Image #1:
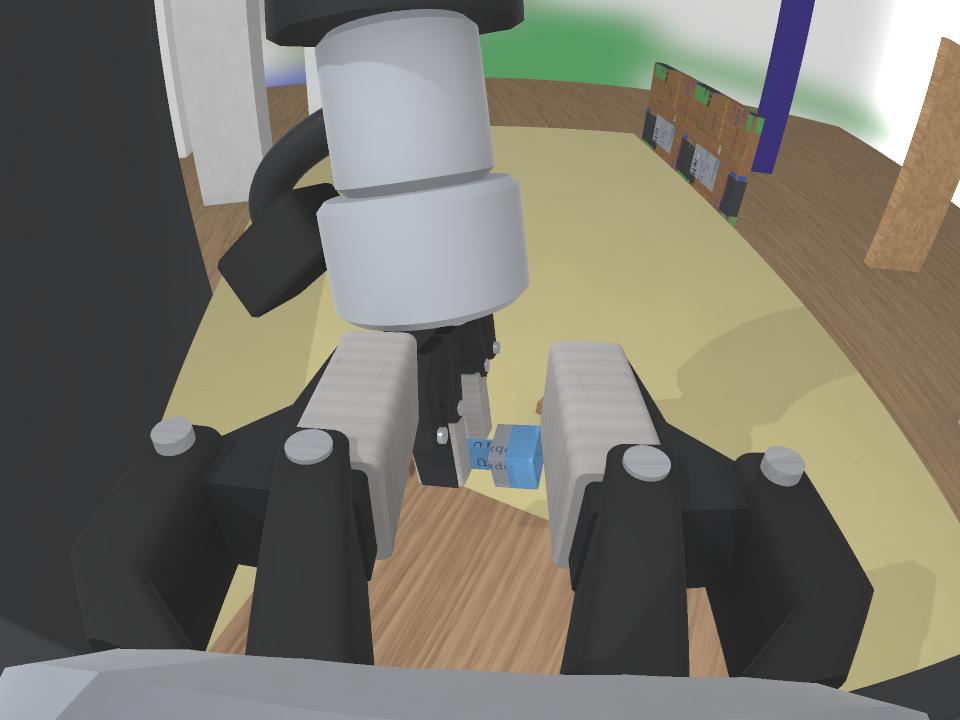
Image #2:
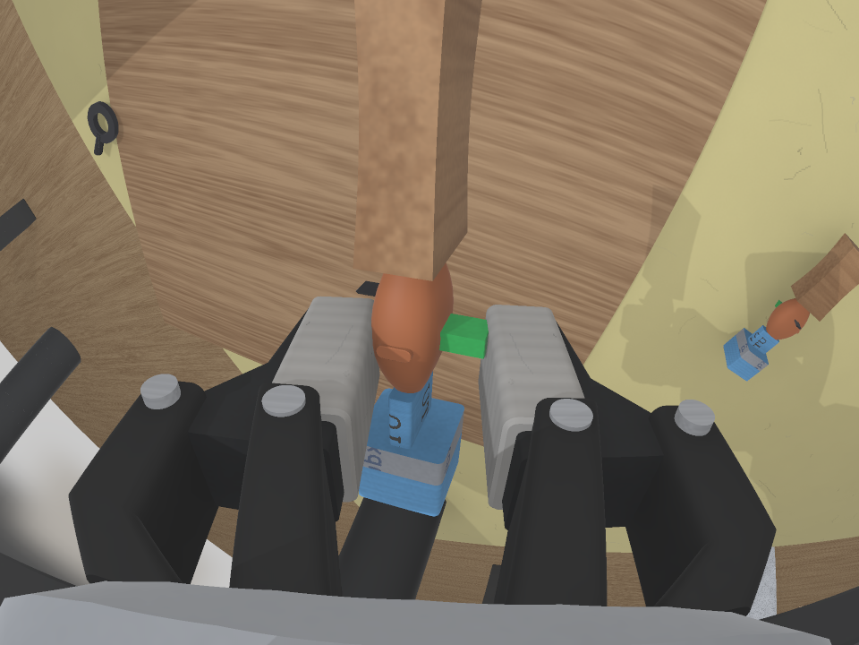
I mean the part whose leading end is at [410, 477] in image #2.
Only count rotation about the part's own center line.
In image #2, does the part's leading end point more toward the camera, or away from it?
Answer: away
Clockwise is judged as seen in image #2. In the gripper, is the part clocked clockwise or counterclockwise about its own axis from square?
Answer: clockwise
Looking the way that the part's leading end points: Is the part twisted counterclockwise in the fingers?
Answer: no
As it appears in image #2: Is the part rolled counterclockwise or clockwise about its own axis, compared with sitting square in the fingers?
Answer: clockwise
